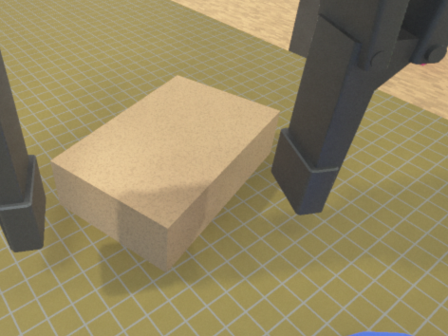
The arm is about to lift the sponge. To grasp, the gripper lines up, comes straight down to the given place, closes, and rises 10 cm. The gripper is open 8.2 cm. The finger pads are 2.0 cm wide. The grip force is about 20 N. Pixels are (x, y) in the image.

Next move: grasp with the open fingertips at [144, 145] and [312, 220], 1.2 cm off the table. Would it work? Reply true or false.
false
